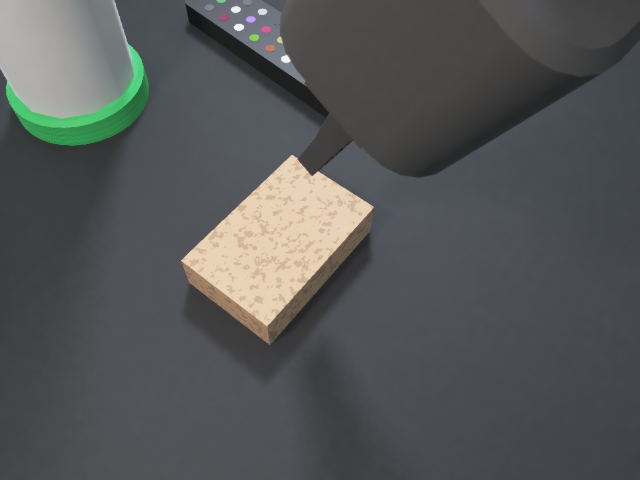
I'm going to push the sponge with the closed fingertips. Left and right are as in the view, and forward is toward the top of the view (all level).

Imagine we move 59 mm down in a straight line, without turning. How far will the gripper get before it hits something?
About 55 mm
